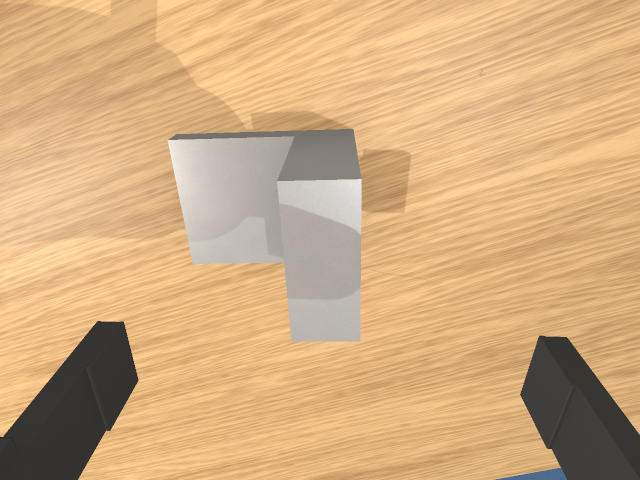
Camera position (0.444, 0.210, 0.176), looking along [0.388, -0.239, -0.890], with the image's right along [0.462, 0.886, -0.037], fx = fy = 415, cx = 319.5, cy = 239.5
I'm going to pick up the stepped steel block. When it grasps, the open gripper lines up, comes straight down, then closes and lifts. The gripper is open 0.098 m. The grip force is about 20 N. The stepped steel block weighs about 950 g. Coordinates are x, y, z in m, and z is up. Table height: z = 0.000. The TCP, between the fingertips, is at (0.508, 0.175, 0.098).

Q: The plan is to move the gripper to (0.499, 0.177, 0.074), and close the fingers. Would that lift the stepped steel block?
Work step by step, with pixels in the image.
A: Open fingertips: (151, 270) and (489, 281)
Their height above the table: 0.074 m
Way in: clear.
Between the pads: nothing. They close 0.009 m short of it.
Answer: No

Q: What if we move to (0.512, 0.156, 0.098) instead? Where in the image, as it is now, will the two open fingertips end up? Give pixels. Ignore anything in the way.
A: (83, 386) and (455, 400)

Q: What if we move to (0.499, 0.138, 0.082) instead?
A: (39, 335) and (369, 347)
